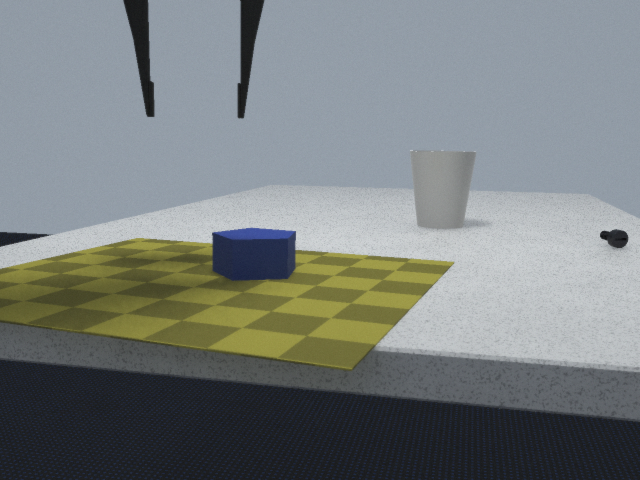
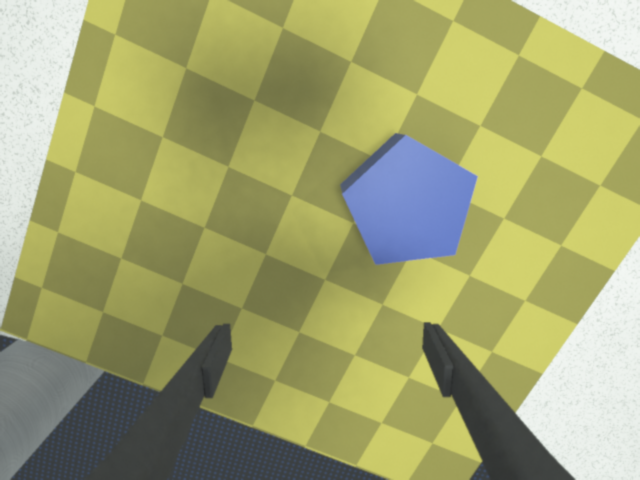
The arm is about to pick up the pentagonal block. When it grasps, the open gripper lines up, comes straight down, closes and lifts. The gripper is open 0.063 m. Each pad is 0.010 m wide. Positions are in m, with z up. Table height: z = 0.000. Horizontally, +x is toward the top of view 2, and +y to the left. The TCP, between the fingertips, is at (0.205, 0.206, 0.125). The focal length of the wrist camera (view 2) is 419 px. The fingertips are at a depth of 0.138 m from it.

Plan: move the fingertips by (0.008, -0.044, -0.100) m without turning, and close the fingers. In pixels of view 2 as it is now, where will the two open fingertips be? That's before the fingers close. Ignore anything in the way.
(348, 233) and (462, 232)

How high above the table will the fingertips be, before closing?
0.024 m

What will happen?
It's held firmly, and lifts cleanly.

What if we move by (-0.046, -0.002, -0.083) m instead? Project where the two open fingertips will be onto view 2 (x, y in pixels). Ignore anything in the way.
(272, 335) and (386, 334)

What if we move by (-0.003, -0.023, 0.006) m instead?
(301, 355) and (500, 354)
